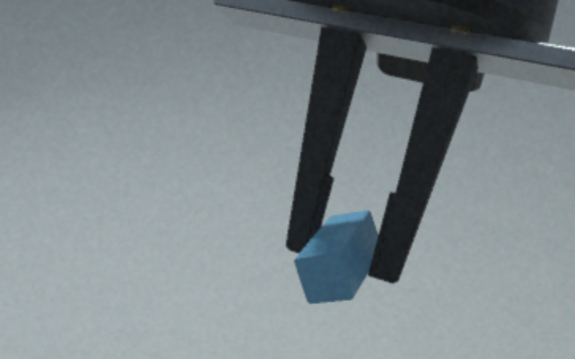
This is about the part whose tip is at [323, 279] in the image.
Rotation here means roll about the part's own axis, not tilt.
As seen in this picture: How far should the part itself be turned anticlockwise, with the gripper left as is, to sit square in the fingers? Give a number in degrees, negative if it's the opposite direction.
-27.0
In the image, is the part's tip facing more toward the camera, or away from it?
toward
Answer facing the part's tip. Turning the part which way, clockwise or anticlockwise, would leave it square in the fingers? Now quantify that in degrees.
27.0 degrees clockwise
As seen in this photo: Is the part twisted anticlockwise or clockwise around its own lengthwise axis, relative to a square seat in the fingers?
anticlockwise
